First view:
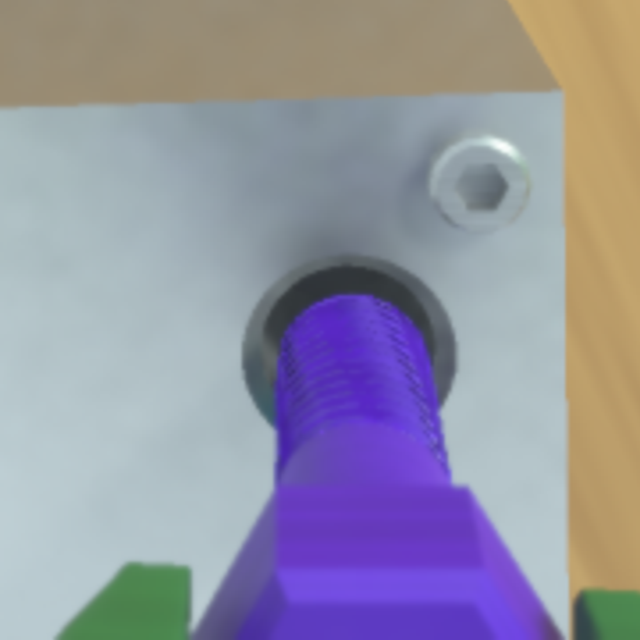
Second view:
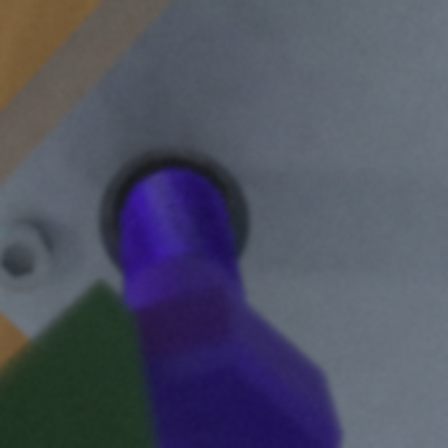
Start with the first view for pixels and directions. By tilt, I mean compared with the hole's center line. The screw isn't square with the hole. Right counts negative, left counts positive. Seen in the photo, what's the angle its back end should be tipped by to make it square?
-2°
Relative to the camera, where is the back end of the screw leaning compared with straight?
Toward the camera
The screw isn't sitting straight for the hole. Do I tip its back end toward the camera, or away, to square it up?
Away
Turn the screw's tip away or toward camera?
toward
